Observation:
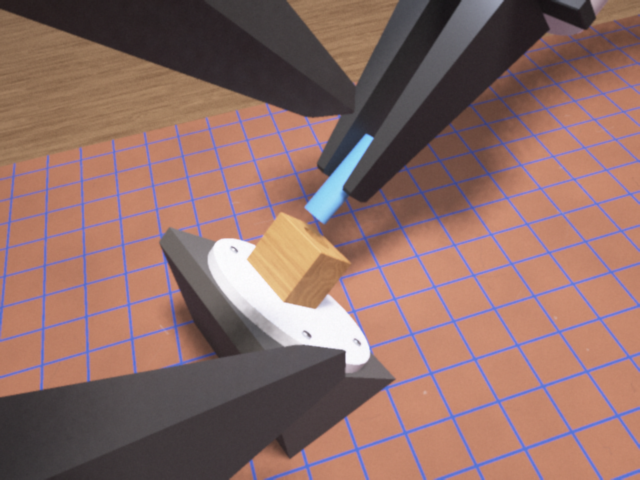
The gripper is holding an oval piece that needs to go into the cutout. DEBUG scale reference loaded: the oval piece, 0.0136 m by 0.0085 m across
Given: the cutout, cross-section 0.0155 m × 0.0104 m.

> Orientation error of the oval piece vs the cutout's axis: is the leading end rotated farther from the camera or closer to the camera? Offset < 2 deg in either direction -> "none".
closer
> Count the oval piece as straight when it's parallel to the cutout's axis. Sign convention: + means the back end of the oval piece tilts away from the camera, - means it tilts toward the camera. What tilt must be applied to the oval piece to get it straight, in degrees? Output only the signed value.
-7.9
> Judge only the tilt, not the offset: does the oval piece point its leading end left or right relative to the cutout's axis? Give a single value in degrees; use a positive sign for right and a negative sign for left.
-3.2
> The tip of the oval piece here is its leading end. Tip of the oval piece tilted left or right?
Left
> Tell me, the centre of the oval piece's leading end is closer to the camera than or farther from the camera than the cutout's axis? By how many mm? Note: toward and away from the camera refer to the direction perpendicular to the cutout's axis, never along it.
Unclear from this view: probably between 2.0 mm closer and 8.0 mm farther. I'd look again from closer, or from another side.
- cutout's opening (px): (316, 237)
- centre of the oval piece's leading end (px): (314, 215)
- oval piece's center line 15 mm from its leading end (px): (336, 189)
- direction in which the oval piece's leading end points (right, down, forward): [-0.64, 0.76, 0.05]
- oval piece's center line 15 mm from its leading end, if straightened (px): (335, 188)
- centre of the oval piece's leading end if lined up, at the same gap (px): (325, 225)
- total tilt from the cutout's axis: 8.5 deg
